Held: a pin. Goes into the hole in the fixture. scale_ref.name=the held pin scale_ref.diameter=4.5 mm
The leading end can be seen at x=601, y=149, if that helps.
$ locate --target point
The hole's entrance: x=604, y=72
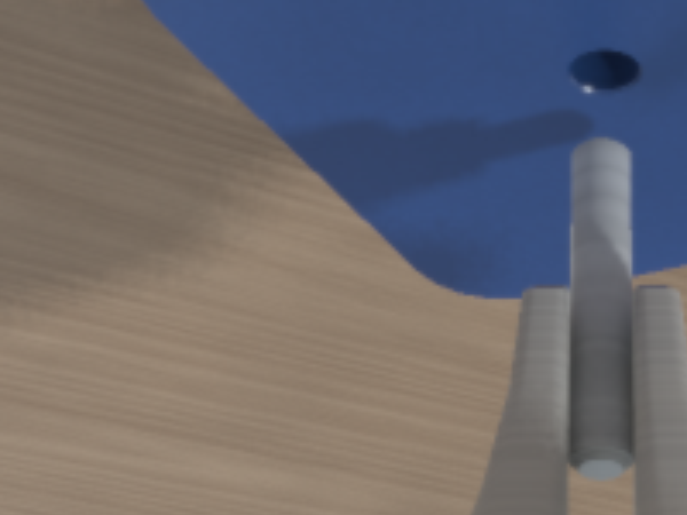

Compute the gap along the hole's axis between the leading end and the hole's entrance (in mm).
3
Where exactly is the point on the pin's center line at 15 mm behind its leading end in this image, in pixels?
x=601, y=315
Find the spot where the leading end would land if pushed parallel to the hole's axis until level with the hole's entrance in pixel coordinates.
x=601, y=115
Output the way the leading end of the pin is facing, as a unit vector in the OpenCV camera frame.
[0.00, -0.84, 0.54]
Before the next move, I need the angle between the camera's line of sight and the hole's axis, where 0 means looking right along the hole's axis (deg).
54
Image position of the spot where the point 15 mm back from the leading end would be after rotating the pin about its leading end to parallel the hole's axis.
x=601, y=321
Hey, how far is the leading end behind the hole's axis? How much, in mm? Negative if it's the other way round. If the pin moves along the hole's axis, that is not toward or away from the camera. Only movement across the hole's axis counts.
6
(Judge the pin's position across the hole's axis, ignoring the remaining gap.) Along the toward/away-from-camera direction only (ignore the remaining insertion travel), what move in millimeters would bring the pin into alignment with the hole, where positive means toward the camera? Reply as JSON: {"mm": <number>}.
{"mm": 6}
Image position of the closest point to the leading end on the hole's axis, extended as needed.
x=604, y=107
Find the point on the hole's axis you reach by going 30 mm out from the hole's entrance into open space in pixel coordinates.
x=605, y=435
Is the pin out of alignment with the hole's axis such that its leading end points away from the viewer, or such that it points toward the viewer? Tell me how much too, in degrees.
3° away
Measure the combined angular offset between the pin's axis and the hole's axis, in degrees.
3
